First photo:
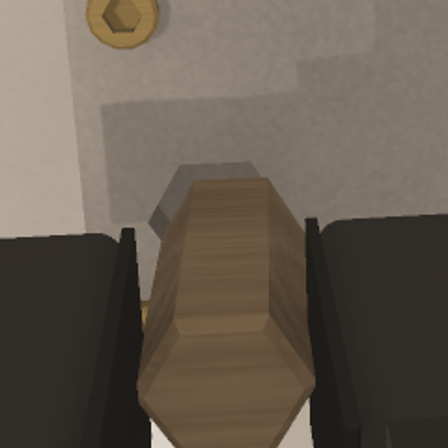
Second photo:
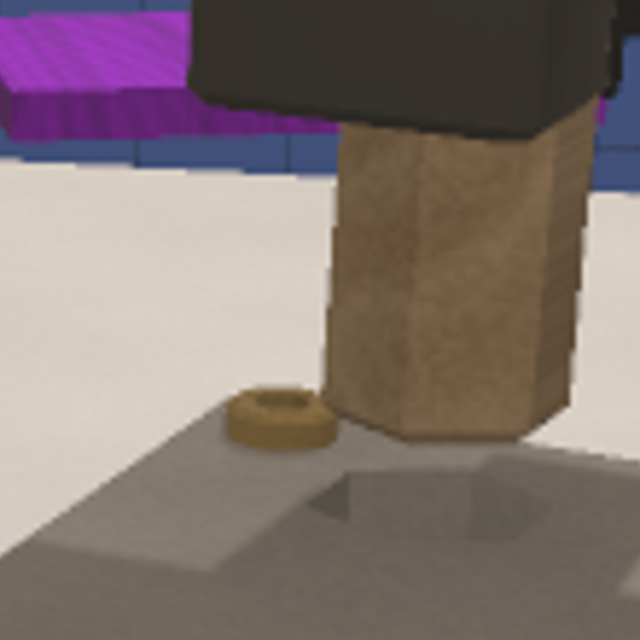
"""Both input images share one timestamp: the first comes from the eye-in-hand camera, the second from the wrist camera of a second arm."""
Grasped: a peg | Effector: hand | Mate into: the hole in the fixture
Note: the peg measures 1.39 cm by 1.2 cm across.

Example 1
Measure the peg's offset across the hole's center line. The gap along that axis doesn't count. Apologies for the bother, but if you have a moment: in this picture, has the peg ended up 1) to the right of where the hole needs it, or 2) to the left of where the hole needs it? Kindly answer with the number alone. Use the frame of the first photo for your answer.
1
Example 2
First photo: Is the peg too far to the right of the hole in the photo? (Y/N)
Y
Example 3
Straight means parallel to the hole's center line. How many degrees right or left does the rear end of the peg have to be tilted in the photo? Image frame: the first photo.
2° right.
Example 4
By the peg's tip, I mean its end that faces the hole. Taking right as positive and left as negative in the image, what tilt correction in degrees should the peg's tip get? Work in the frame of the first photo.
-2°
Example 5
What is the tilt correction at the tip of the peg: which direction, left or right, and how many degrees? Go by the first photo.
Left, 2°
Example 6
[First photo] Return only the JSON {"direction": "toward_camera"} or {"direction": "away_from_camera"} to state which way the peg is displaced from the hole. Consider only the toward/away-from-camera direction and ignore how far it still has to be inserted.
{"direction": "toward_camera"}
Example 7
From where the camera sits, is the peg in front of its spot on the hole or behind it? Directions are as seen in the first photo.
in front
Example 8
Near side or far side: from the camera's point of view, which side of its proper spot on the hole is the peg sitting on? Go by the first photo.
Near side
